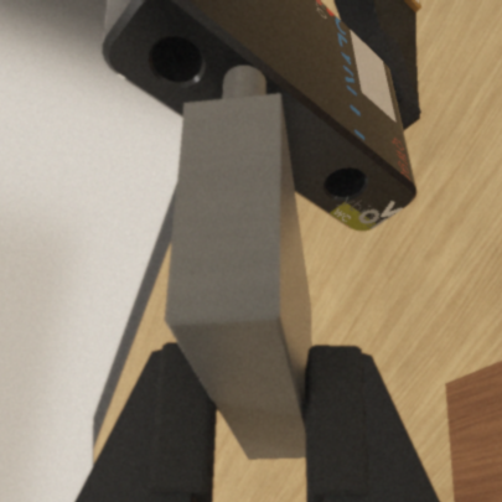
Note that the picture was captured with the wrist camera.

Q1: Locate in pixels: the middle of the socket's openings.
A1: (271, 130)
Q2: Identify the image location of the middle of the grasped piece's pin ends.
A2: (263, 170)
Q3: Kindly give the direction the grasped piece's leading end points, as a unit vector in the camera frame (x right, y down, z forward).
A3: [0.01, -0.91, 0.41]
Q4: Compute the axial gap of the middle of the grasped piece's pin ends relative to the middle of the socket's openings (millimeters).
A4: 1.6
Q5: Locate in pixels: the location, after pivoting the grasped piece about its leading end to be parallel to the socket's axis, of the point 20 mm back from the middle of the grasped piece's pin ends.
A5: (269, 264)
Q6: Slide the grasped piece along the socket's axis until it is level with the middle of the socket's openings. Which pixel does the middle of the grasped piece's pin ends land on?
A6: (262, 164)
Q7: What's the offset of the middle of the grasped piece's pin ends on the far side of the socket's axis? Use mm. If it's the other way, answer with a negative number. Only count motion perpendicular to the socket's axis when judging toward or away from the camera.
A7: 6.8
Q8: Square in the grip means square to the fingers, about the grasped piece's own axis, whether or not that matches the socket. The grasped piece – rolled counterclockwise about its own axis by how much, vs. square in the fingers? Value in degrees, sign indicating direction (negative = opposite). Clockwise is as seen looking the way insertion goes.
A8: 9
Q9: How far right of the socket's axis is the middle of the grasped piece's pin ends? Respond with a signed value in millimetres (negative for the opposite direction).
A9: -1.8
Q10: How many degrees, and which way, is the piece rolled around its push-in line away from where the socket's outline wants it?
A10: 40° clockwise.
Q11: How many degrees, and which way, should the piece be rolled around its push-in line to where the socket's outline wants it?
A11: 40° counterclockwise.
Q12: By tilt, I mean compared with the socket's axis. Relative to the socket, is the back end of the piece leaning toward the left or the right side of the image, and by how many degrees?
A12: Toward the left side, 4 degrees
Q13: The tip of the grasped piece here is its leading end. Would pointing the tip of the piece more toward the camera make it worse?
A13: Yes
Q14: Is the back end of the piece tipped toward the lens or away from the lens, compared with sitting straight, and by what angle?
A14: Away from the lens, 4°
